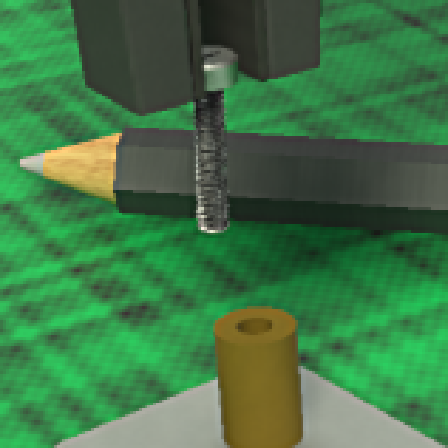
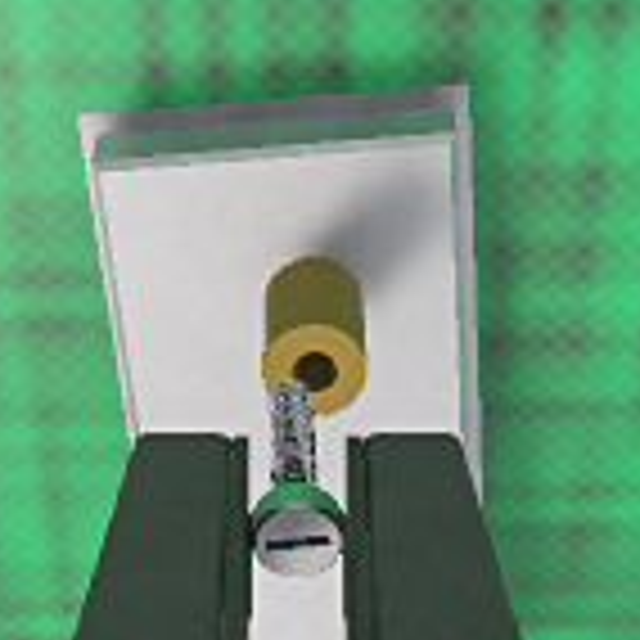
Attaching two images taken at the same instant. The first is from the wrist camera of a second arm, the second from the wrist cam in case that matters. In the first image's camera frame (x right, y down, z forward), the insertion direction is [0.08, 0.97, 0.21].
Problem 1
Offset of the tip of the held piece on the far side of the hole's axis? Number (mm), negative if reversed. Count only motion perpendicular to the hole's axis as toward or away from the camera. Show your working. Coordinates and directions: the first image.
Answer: The first image: tip at [213, 226], hole at [255, 325]
The second image: tip at [290, 397], hole at [314, 372]
Let g be the gap along the axis, d the offset away from the first image's camera, and s the offset to the right in the first image
s ≈ -3.1 mm
In the first image it looks 9.3 mm out along the axis: 0.9 g + 0.44 d = 9.3
In the second image it looks 1.7 mm out along the axis: 0.49 g - 0.75 d + 0.45 s = 1.7
Solving: g = 9.4 mm, d = 2.0 mm
Answer: 2.0

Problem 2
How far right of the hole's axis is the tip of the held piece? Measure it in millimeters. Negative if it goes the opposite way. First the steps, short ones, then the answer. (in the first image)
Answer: Tip at [213, 226], hole at [255, 325]
Gap along the axis ≈ 9.4 mm
Pushed straight in, it lands at [220, 318]
Its miss has a component of 33.4 px left
Scale that way ≈ 10.64 px/mm
Offset = 33.4 / 10.64 = 3.1 mm
Answer: -3.1

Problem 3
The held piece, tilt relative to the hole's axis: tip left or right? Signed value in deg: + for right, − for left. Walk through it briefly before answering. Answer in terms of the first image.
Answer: Tip at [213, 226]
10 mm back along its center line: [209, 125]
If it were straight, that would be at [205, 125]
The difference has a component of 4.3 px right
At about 10.8 px/mm, that's 4.3 / 10.8 = 0.4 mm
Its back end leans asin(0.4 / 10) = 2° that way, so its tip points left
Answer: -2
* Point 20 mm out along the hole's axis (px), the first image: [239, 124]
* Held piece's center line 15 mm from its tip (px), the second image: [297, 526]
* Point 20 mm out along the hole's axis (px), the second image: [317, 525]
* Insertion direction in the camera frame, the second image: [0.00, -0.58, 0.82]
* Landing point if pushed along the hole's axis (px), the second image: [290, 332]

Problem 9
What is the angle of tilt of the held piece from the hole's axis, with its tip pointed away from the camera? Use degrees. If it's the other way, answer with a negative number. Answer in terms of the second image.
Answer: -1

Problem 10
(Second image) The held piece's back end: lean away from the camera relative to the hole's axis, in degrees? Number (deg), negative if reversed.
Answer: 1

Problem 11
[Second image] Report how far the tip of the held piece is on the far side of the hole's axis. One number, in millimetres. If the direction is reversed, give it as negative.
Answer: -3.3

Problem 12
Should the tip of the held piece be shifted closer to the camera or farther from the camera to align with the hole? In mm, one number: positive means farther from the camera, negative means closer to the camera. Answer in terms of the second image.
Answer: 3.3
